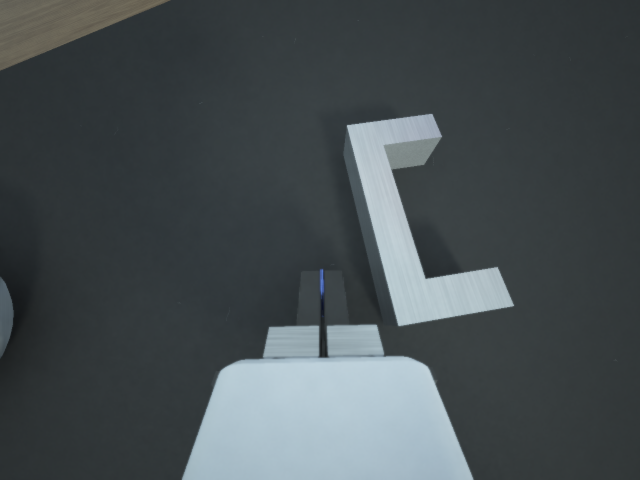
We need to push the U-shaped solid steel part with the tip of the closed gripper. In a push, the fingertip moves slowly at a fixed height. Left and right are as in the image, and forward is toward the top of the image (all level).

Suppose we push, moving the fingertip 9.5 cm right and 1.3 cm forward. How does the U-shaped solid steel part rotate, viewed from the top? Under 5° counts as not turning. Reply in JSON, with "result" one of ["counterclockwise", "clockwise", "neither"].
{"result": "counterclockwise"}

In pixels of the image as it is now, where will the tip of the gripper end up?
(466, 261)

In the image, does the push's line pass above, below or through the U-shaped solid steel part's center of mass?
Below it

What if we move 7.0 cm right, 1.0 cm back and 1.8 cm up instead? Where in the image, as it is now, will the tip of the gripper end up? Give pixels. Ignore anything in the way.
(448, 294)

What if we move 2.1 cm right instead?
(354, 281)

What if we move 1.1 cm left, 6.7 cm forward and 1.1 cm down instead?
(308, 198)

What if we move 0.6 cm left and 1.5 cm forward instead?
(313, 259)
